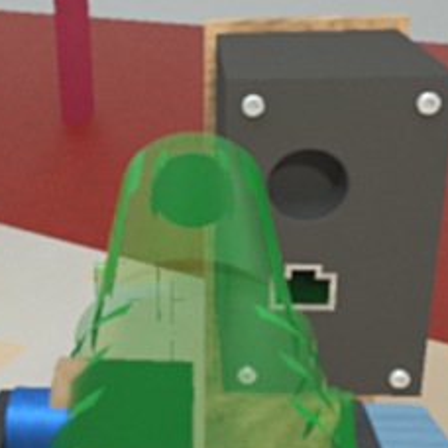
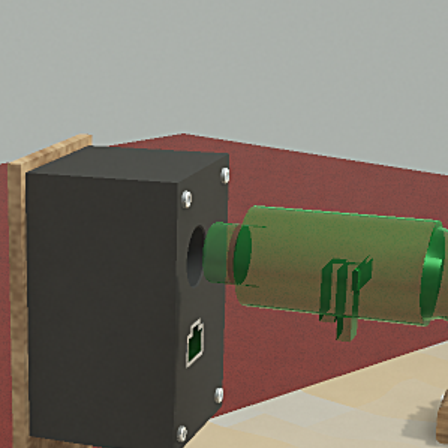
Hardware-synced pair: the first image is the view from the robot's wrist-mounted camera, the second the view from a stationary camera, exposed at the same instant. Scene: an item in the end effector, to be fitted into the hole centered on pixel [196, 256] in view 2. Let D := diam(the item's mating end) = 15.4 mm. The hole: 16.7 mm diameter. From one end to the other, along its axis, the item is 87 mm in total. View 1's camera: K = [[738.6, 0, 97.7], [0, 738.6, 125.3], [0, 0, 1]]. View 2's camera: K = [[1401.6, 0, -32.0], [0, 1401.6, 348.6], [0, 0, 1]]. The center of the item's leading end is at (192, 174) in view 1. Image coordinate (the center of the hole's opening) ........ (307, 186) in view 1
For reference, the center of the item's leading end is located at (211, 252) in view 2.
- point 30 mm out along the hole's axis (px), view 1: (336, 257)
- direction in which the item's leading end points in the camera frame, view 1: [0.12, -0.34, 0.93]
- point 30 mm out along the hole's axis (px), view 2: (304, 266)
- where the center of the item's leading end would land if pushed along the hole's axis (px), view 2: (167, 248)
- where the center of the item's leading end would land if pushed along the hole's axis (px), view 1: (191, 152)
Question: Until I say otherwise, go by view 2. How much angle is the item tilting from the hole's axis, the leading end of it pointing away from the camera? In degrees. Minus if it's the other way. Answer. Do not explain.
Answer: 1
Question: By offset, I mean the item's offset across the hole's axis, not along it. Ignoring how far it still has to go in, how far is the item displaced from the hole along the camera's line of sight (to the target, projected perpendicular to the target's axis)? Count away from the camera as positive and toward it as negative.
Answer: -25.9 mm
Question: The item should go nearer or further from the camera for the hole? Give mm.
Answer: Further, 25.9 mm.
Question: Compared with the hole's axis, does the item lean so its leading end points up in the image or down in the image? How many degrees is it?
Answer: 0 deg
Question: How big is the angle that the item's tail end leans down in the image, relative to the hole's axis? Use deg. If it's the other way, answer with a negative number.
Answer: 0
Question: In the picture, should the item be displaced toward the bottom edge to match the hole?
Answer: Yes
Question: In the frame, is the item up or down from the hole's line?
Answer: It's up from the line in the frame.
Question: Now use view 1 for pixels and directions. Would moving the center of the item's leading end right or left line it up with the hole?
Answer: right
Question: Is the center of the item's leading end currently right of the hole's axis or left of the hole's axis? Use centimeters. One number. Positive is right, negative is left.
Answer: -2.22
